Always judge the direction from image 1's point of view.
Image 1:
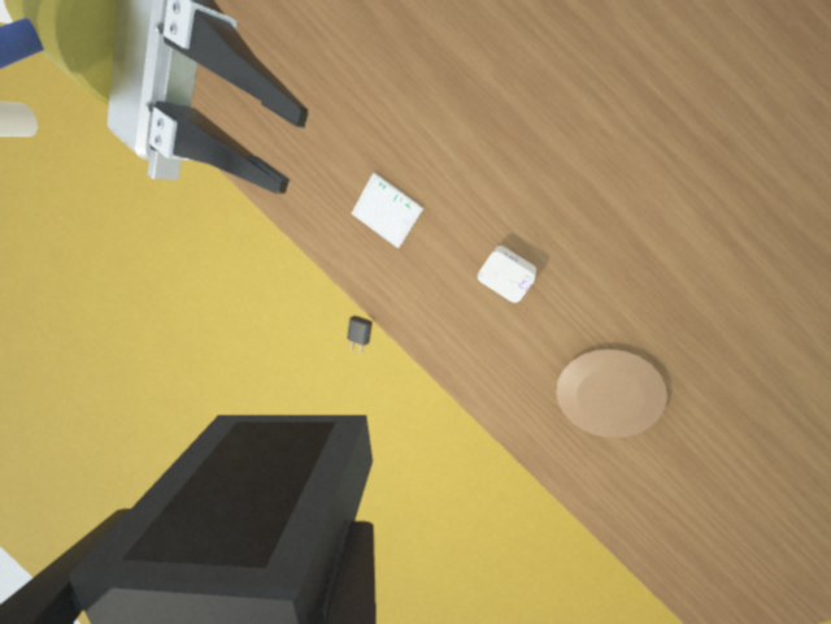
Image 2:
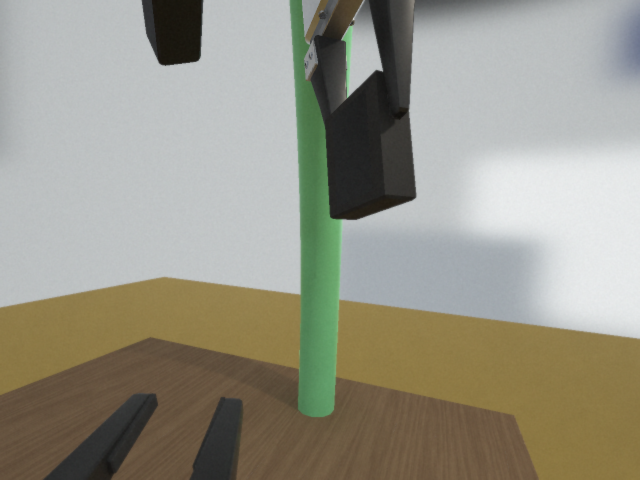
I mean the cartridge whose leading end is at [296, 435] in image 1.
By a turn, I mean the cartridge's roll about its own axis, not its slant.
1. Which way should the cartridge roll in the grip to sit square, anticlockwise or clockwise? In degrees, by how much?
5° clockwise
